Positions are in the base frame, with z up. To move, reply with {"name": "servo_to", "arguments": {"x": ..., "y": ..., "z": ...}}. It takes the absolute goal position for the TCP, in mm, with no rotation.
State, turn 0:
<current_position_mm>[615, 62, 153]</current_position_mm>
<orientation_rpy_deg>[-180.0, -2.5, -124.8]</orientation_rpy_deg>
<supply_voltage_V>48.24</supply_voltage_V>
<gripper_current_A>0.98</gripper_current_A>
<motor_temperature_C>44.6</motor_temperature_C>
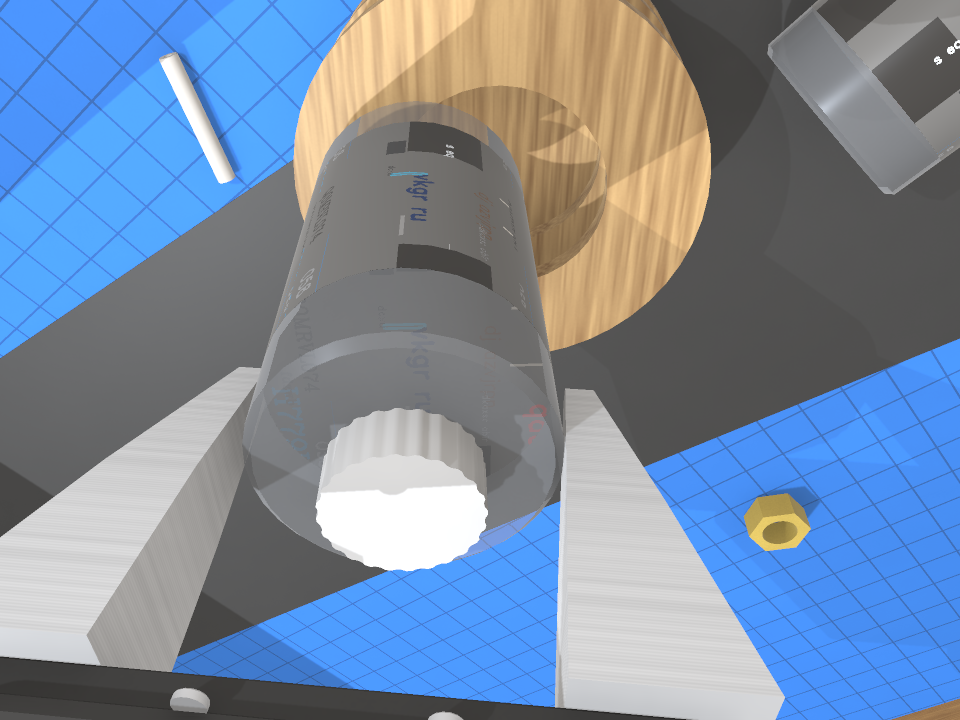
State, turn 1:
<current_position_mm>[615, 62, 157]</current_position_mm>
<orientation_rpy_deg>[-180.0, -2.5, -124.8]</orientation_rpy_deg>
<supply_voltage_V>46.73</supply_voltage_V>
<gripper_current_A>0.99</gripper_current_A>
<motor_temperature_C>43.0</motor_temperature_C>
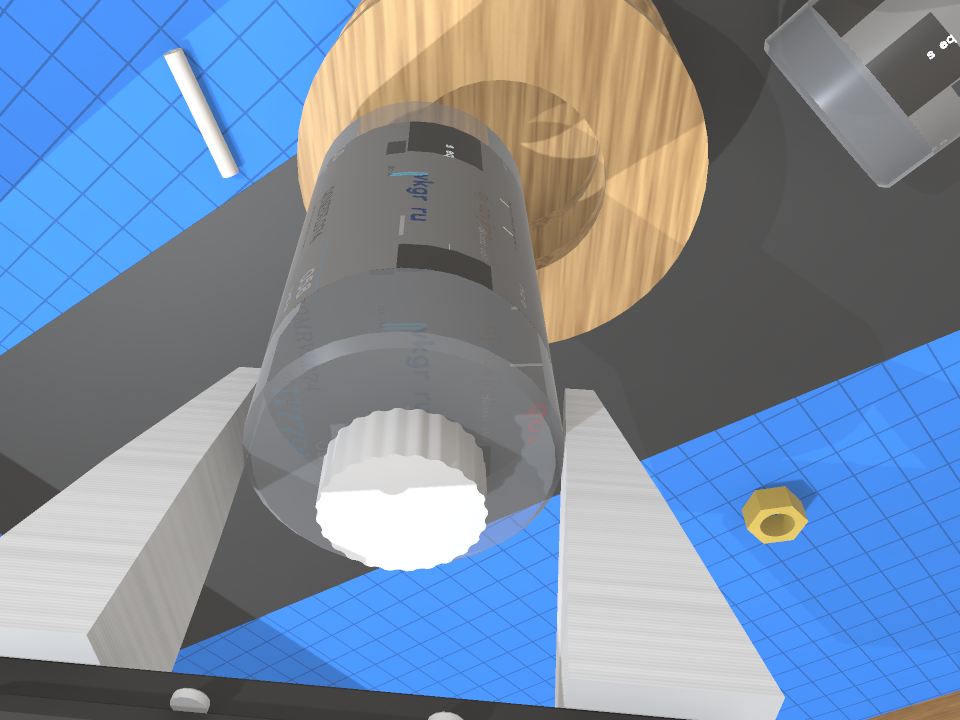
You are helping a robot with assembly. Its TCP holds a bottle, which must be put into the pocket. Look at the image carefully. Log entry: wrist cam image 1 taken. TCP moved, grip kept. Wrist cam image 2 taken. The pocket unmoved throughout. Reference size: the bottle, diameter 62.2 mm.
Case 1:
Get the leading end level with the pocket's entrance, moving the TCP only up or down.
{"name": "servo_to", "arguments": {"x": 615, "y": 62, "z": 148}}
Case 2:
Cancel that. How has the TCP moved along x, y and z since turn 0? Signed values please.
[0, 0, 4]
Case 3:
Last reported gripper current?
0.99 A
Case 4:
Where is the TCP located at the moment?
[615, 62, 157]
